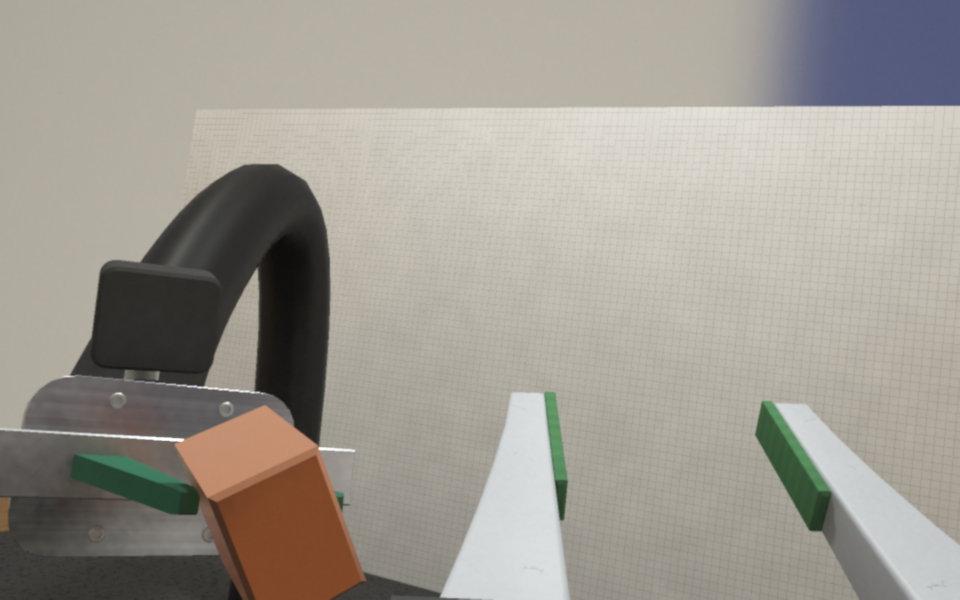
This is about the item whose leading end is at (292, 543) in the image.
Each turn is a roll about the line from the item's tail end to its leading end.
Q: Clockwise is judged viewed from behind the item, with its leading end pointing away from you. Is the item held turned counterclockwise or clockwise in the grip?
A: clockwise
